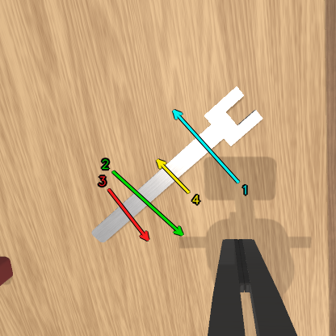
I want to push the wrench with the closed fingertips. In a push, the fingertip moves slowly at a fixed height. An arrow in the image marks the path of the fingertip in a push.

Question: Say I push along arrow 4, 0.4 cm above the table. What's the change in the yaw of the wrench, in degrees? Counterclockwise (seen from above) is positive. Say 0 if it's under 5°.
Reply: -19
